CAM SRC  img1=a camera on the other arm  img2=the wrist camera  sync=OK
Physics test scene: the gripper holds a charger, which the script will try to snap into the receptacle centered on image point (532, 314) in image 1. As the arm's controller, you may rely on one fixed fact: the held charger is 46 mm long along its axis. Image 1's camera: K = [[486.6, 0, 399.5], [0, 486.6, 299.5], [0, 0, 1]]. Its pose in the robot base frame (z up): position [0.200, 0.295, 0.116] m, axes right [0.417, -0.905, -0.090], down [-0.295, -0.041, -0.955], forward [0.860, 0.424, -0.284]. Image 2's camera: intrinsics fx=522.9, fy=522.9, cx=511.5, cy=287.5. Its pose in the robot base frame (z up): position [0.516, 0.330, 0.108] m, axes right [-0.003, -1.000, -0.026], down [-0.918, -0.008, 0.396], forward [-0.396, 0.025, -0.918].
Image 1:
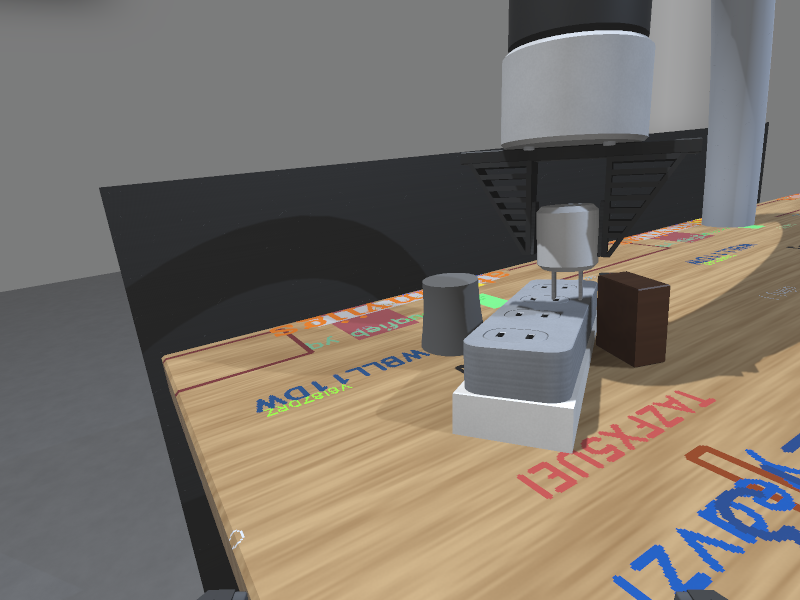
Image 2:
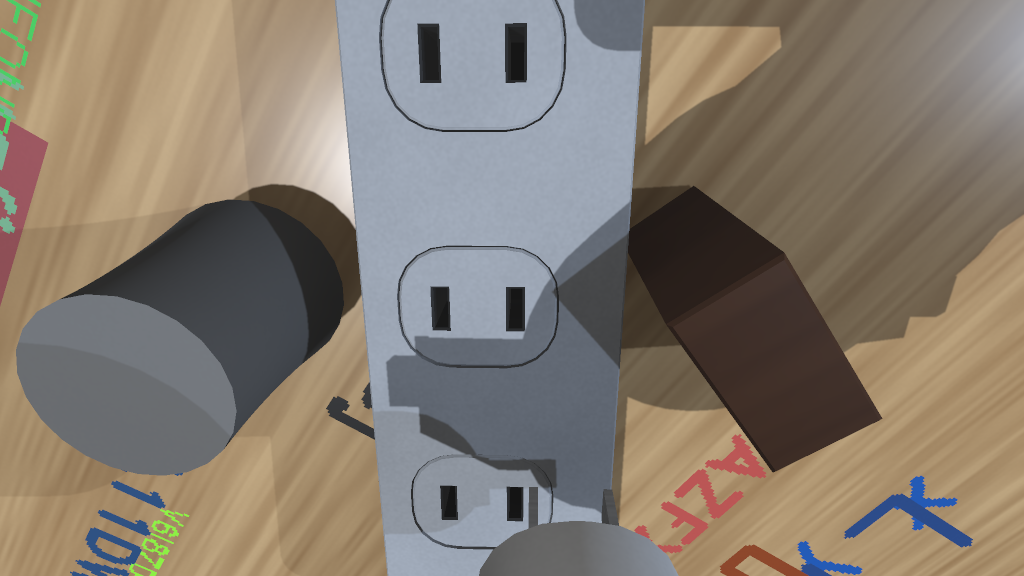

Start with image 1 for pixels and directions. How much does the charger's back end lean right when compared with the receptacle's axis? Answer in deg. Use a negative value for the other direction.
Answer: -1
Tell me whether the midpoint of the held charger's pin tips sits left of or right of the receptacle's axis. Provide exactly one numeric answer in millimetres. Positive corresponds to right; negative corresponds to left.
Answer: +16.8
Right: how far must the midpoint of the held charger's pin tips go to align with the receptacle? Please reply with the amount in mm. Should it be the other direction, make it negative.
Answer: -16.8
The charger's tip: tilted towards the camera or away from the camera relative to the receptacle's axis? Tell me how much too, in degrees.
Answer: 2° away
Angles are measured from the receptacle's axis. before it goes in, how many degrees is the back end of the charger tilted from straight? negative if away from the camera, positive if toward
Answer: +2°
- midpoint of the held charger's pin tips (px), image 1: (567, 298)
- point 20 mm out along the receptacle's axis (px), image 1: (532, 275)
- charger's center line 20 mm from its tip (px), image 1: (567, 259)
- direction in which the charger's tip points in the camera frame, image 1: [0.08, 0.97, 0.23]
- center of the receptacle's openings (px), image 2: (482, 503)
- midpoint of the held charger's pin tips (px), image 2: (569, 501)
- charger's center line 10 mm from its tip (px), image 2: (573, 547)
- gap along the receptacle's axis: 7.4 mm
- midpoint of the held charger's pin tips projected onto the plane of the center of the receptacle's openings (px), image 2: (566, 473)
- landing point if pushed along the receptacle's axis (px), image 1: (567, 313)
